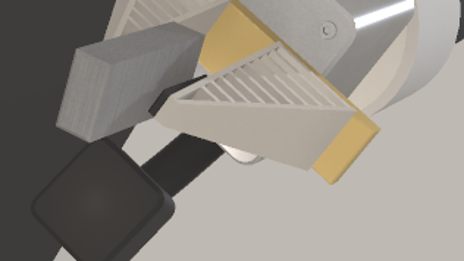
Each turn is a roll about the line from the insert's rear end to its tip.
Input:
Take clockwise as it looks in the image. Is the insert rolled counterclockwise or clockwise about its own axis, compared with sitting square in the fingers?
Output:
counterclockwise
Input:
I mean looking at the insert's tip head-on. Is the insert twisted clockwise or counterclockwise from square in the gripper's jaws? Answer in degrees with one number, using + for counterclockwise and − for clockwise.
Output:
20
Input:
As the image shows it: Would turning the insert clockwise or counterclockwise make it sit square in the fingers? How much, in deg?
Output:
clockwise, 20°
